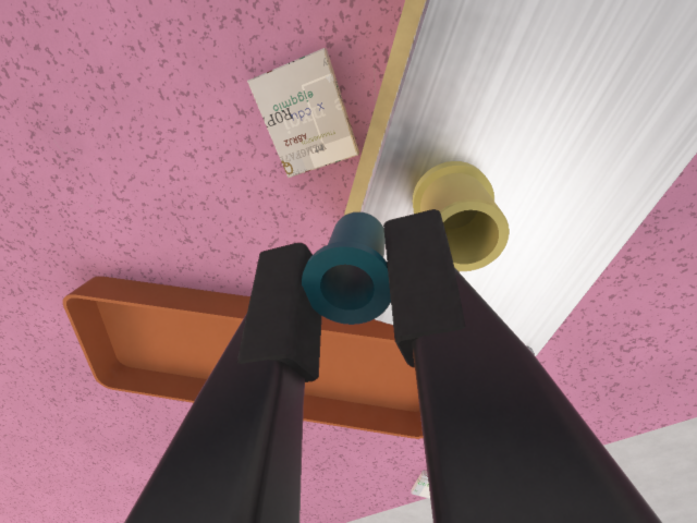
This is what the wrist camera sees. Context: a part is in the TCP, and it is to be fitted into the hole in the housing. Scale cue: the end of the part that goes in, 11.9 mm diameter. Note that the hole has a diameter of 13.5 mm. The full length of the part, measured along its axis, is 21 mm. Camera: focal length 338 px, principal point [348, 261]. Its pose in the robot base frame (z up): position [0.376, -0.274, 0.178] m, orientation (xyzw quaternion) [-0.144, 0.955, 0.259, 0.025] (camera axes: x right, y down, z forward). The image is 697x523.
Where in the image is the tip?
[359, 236]
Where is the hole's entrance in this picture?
[467, 238]
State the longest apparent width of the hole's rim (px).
63 px
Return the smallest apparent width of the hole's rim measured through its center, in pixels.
53 px
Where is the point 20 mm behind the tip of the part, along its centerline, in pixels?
[347, 285]
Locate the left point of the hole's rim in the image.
[436, 241]
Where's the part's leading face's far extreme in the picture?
[363, 259]
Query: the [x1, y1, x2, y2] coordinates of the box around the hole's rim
[436, 210, 498, 264]
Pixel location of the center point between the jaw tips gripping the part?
[351, 249]
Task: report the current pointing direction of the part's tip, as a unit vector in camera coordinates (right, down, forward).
[0.13, -0.49, 0.86]
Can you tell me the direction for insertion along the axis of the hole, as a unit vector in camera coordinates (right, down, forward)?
[0.12, -0.49, 0.86]
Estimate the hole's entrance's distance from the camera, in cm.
8.1 cm
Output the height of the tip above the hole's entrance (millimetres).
2 mm
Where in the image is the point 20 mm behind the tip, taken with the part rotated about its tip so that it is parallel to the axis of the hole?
[348, 284]
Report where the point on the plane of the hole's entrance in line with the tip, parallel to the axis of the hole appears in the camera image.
[359, 232]
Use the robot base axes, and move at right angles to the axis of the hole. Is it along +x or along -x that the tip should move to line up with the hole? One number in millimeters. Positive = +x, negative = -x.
-23
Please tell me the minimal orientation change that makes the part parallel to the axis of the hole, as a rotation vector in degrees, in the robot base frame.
[0, 0, 0]
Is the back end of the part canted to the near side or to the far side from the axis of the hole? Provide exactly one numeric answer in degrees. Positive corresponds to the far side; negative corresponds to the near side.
0
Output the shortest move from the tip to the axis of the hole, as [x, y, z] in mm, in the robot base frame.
[-23.4, -6.3, 0.0]
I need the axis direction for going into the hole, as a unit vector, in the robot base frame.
[0.00, 0.00, -1.00]
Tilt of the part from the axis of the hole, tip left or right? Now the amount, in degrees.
0°
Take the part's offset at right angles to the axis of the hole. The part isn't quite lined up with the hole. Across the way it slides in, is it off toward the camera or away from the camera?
toward
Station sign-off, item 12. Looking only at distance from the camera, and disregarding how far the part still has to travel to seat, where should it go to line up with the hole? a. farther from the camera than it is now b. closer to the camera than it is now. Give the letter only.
a
